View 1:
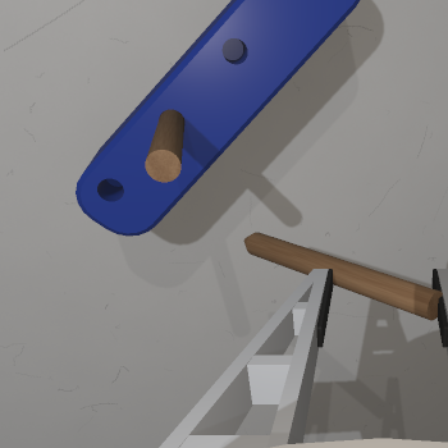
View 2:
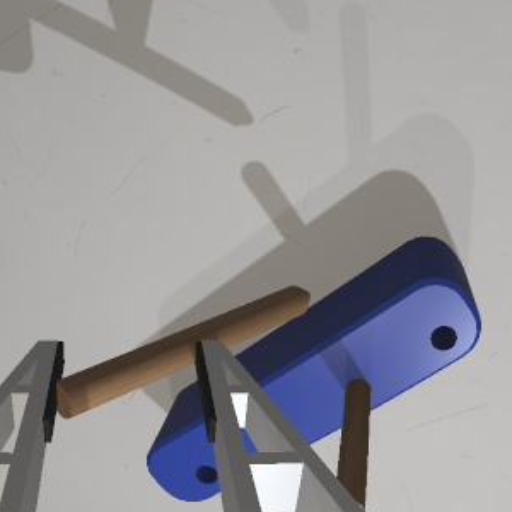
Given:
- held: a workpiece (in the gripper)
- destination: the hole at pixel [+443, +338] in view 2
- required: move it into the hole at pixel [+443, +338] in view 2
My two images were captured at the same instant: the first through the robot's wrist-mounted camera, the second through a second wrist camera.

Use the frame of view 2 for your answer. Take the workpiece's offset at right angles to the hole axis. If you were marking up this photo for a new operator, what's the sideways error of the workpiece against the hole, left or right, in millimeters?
Left, 38.2 mm
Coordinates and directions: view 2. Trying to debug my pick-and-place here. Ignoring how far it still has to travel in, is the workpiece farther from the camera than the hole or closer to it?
Closer
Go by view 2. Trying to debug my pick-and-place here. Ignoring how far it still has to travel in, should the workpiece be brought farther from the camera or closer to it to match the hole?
Farther
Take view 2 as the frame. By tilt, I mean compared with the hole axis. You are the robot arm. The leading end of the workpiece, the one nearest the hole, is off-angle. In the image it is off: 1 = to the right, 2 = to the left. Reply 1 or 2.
1
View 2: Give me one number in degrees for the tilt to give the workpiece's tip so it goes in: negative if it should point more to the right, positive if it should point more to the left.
+33.5°
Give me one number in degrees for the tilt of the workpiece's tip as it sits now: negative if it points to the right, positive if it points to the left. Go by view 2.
-33.5°
